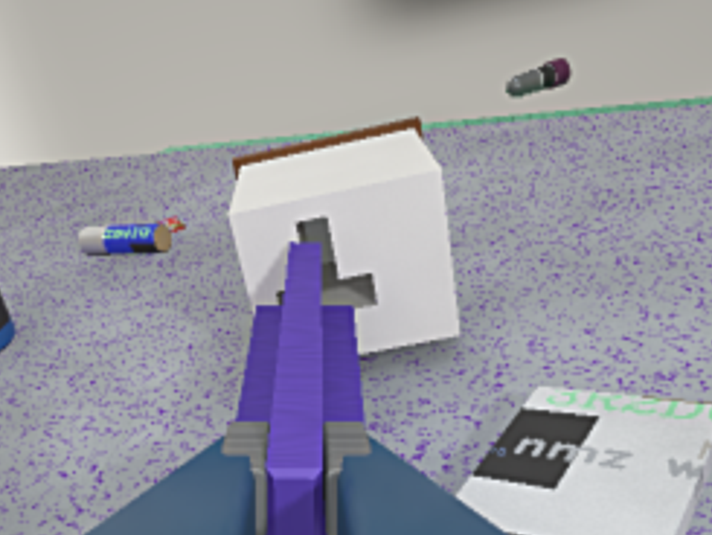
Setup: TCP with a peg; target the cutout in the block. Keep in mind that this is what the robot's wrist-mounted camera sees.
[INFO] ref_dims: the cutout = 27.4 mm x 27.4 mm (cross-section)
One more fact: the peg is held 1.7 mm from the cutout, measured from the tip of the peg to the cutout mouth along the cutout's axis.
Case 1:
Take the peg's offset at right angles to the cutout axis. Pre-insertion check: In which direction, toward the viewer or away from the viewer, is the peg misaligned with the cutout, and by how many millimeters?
Away from the viewer, 5.2 mm
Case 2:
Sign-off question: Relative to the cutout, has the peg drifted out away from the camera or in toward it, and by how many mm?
Out away from the camera, 5.2 mm
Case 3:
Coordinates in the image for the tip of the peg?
x=305, y=289
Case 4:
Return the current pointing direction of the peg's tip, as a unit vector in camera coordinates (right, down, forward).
[0.02, -0.53, 0.85]
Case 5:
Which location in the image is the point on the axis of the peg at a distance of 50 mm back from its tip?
x=301, y=367
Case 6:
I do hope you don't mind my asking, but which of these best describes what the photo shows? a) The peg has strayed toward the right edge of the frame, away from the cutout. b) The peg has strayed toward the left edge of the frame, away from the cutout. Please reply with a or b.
b
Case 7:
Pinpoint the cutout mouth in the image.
x=320, y=268
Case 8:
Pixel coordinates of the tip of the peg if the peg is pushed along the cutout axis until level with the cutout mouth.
x=305, y=287
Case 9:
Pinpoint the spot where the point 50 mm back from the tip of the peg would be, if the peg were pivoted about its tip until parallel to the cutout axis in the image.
x=307, y=366
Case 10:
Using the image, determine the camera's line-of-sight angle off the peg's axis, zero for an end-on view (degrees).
20°
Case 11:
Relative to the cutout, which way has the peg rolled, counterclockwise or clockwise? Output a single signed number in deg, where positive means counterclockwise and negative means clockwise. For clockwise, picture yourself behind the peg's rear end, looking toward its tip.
-12
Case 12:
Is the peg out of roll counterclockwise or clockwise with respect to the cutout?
clockwise
